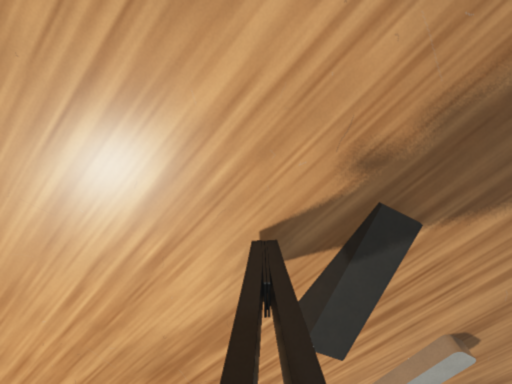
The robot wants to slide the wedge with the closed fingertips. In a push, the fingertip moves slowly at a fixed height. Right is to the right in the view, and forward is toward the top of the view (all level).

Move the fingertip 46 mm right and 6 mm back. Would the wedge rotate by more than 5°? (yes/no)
yes

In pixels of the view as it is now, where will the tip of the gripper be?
(355, 264)

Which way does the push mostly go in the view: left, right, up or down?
right

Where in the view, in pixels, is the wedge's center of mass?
(345, 292)

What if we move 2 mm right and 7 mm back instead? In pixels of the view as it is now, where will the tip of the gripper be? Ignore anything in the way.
(269, 267)
